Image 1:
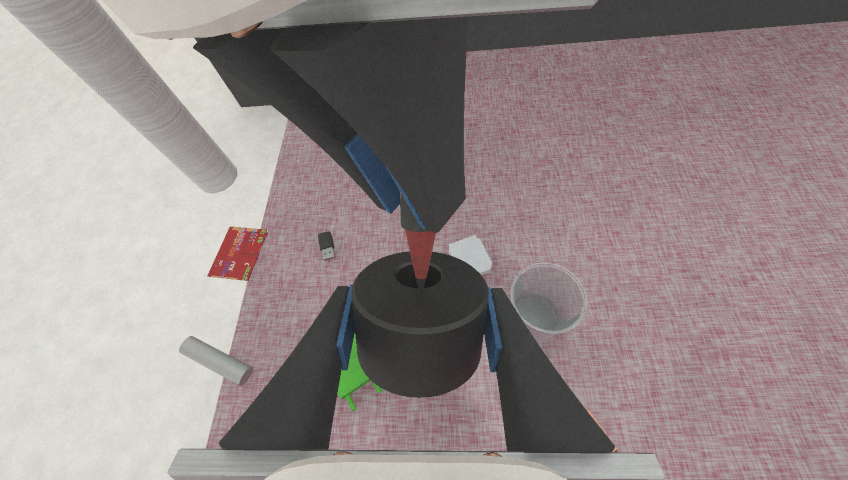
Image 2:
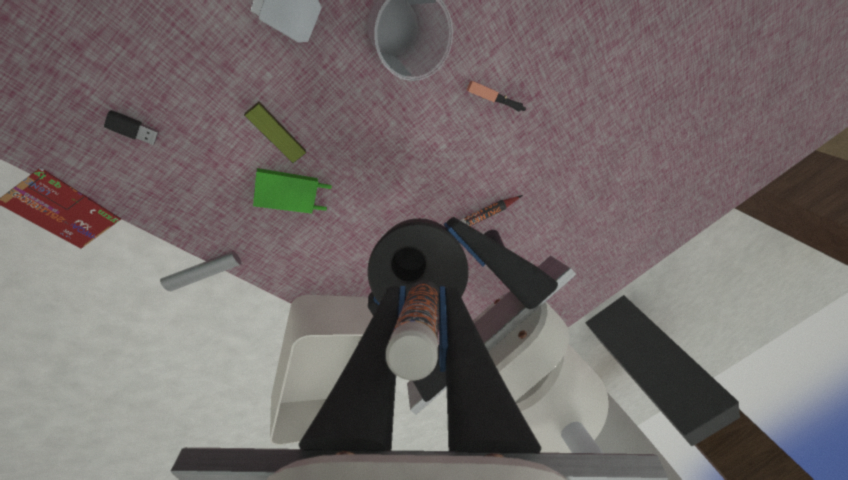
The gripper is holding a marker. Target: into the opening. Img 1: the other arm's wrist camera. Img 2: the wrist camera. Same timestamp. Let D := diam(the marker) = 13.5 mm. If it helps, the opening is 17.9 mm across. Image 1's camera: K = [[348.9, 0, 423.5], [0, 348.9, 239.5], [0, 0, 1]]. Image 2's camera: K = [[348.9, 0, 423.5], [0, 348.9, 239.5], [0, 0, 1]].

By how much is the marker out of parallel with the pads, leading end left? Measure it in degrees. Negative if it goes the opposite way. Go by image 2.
-3
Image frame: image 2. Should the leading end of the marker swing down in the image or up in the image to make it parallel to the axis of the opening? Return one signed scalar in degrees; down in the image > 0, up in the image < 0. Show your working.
Leading end at (427, 281)
50 mm back along its center line: (420, 310)
If it were straight, that would be at (428, 314)
The difference has a component of 4.0 px up in the image
At about 2.6 px/mm, that's 4.0 / 2.6 = 1.5 mm
Its back end leans asin(1.5 / 50) = 2° that way, so its leading end points down in the image
So: -2
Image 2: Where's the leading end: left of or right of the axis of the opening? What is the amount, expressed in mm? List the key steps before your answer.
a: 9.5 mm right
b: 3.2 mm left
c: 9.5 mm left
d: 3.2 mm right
Leading end at (427, 281), opening at (408, 264)
Gap along the axis ≈ 0.5 mm
Pushed straight in, it lands at (427, 281)
Its miss has a component of 18.5 px right
Scale that way ≈ 1.95 px/mm
Offset = 18.5 / 1.95 = 9.5 mm
So: a
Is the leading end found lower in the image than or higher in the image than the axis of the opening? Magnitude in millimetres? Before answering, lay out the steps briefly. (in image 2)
Leading end at (427, 281), opening at (408, 264)
Gap along the axis ≈ 0.5 mm
Pushed straight in, it lands at (427, 281)
Its miss has a component of 16.6 px down in the image
Scale that way ≈ 1.91 px/mm
Offset = 16.6 / 1.91 = 8.7 mm
So: 8.7 mm lower
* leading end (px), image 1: (421, 291)
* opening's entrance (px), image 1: (418, 273)
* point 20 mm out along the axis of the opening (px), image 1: (419, 228)
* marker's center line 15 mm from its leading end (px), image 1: (421, 255)
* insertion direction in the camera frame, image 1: [-0.02, 0.88, 0.47]
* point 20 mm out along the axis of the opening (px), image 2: (406, 273)
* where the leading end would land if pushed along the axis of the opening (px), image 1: (421, 293)
